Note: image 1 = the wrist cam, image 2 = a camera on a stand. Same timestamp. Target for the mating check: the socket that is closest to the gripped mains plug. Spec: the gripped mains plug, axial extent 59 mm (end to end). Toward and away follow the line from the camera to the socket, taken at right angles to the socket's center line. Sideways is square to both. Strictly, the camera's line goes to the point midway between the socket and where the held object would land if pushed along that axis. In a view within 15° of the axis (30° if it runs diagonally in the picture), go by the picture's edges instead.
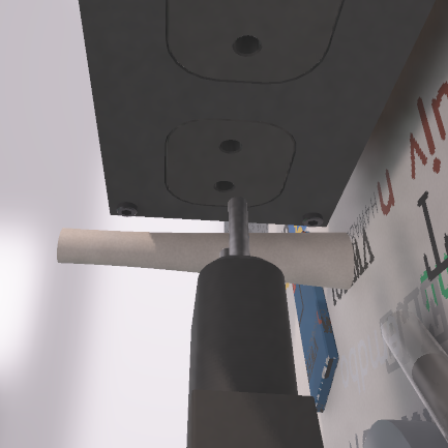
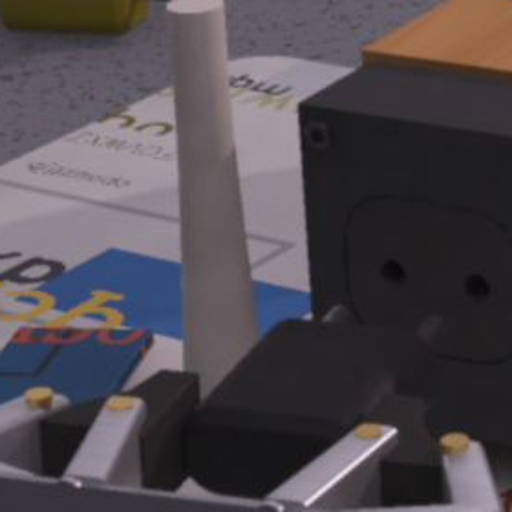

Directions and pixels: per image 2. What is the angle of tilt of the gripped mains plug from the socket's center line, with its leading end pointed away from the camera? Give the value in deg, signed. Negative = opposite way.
+8.8

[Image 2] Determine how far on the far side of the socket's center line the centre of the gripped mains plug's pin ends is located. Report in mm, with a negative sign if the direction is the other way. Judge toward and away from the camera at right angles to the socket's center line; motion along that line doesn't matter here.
+1

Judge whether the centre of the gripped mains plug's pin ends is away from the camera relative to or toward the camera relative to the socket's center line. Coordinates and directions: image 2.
Away

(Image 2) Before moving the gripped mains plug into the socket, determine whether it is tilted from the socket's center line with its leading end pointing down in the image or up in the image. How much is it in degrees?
Up, 7.3°

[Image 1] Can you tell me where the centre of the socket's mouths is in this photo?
(227, 167)

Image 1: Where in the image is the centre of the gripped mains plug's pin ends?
(232, 227)

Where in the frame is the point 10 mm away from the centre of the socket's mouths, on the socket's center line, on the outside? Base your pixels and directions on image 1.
(227, 201)

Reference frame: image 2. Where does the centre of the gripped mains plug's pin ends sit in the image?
(388, 319)

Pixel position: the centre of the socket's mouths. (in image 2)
(434, 280)

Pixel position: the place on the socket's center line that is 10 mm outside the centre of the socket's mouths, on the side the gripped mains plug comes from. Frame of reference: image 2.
(407, 299)

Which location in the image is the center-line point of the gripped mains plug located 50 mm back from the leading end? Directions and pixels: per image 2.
(288, 439)

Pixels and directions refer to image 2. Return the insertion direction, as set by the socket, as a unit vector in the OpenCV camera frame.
[0.39, -0.28, 0.88]

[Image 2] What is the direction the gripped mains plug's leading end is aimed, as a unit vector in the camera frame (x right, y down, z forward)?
[0.20, -0.29, 0.93]

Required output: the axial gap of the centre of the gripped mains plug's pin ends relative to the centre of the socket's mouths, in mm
17 mm

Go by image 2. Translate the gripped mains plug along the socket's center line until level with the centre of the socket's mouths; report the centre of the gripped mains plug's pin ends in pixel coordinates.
(434, 286)

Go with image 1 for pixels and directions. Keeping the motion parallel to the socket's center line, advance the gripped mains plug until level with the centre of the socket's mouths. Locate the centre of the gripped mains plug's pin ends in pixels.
(232, 168)
